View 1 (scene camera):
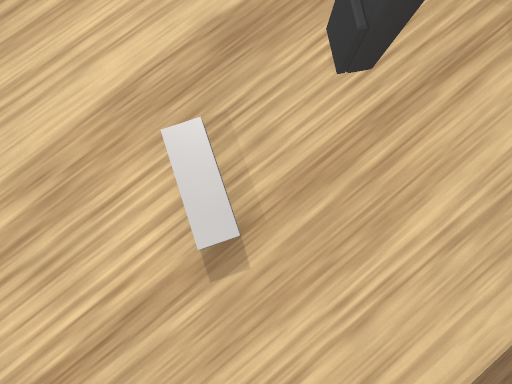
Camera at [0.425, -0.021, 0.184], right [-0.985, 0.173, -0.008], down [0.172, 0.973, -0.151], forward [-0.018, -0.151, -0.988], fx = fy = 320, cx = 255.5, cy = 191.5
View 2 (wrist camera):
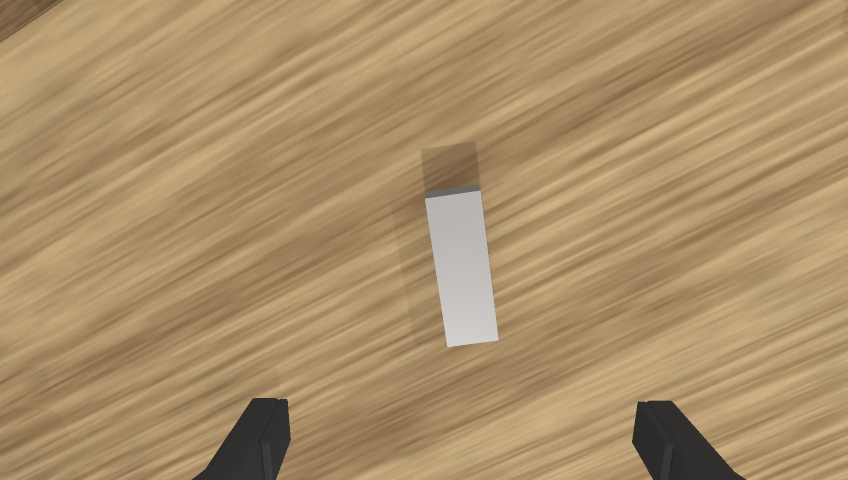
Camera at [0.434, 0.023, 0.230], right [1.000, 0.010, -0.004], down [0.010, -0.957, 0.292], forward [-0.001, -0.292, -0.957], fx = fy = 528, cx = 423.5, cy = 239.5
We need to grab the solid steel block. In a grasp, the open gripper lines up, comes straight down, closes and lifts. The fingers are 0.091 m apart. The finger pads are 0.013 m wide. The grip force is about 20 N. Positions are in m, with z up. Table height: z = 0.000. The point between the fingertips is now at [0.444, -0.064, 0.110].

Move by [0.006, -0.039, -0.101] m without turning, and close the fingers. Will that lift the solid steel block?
No

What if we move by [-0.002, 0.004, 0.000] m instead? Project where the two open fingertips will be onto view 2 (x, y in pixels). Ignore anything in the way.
[282, 407] and [629, 409]

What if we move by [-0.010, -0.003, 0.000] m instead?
[251, 429] and [593, 431]

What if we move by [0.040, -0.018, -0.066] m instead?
[434, 357] and [666, 358]

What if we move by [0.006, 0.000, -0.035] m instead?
[333, 353] and [611, 355]

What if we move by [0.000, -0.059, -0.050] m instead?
[331, 471] and [566, 472]

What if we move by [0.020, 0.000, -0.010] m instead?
[370, 397] and [691, 399]
